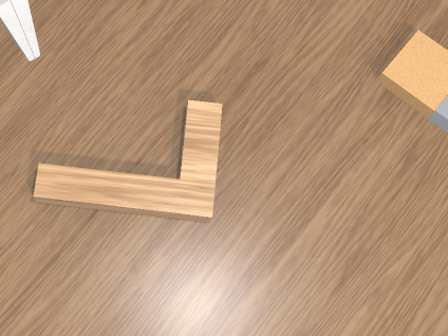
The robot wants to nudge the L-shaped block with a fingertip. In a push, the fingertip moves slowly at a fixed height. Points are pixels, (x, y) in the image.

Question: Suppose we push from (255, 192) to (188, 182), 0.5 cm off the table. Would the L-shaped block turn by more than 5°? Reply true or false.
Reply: false
